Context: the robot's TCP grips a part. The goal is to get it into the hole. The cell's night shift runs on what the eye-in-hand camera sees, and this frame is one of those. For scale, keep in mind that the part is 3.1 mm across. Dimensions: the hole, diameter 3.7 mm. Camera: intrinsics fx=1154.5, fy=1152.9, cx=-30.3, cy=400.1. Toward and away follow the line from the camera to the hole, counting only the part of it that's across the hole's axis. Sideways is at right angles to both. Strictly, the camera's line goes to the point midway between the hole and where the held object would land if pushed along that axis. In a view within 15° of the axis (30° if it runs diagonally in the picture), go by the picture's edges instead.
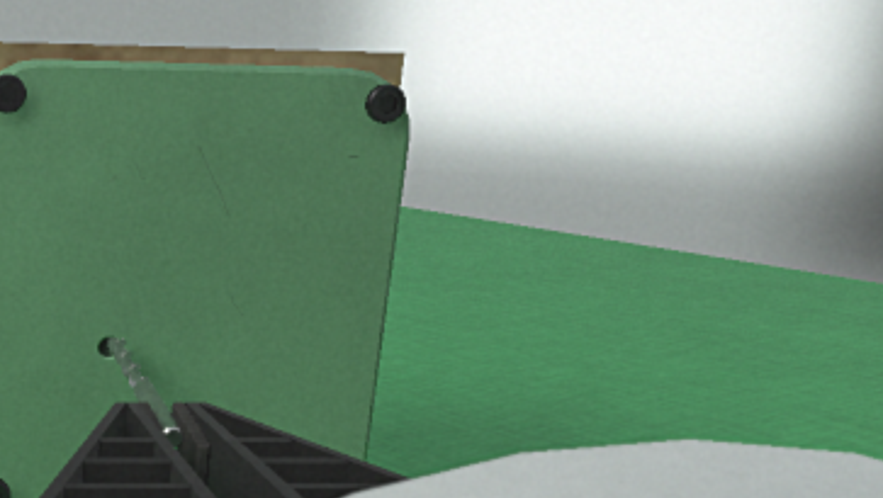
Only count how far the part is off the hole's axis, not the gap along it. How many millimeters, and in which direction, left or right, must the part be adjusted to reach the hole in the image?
1.5 mm, left
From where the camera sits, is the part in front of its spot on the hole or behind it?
in front
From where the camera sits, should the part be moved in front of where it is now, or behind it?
behind
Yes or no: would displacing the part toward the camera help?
No
